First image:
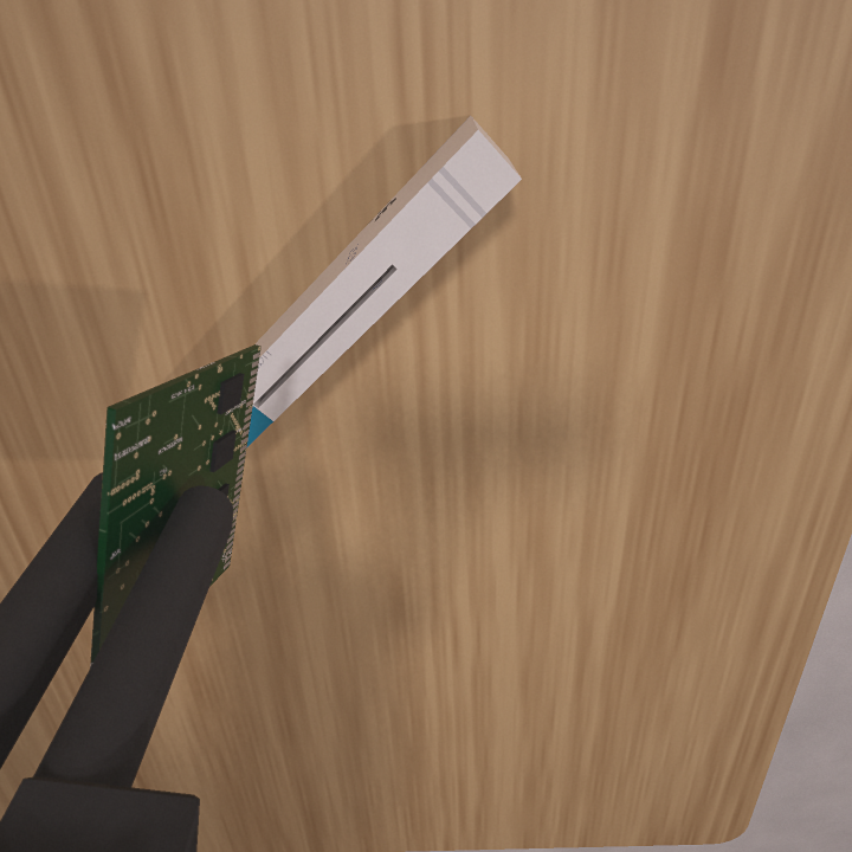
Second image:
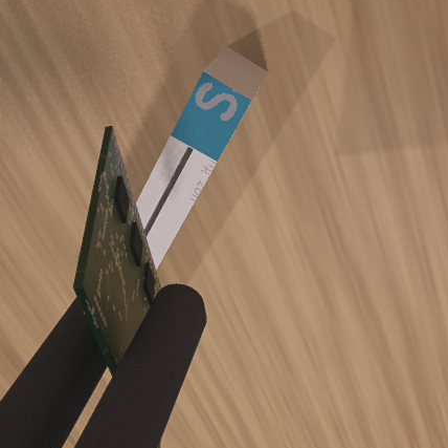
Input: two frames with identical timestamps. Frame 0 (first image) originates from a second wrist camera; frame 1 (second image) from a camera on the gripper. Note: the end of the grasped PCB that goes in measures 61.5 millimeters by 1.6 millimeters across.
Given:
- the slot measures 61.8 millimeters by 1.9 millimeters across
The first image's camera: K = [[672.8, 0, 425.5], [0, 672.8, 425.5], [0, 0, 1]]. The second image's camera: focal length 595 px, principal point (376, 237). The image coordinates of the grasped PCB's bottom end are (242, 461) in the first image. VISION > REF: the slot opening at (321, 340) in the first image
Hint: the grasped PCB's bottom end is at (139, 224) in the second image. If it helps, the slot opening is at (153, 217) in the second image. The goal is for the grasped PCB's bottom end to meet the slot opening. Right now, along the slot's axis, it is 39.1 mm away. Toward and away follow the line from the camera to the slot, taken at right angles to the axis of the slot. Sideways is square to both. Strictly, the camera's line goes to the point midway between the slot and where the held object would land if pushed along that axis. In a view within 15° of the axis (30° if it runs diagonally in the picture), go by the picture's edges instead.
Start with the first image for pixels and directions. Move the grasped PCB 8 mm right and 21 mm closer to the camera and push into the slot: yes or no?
No. Tilt the grasped PCB's back end 15° right and 7° farther from the camera, pivoting on its leading end. Twist it 33° clockwise, as seen from its back end. Then make that move, and guide it straight in.
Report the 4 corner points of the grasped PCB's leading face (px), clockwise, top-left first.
(254, 348), (261, 350), (230, 562), (225, 560)
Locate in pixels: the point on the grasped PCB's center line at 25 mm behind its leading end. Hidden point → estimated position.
(190, 501)
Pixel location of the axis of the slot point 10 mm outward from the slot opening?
(316, 354)
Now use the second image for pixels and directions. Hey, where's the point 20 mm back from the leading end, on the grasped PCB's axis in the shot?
(134, 274)
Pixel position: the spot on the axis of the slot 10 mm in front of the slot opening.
(143, 232)
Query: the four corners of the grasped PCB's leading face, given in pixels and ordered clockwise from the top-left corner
(106, 129), (113, 129), (165, 299), (159, 300)
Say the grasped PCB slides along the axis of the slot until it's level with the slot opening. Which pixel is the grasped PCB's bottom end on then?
(180, 166)
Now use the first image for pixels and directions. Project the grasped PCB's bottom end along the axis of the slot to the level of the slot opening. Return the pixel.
(272, 390)
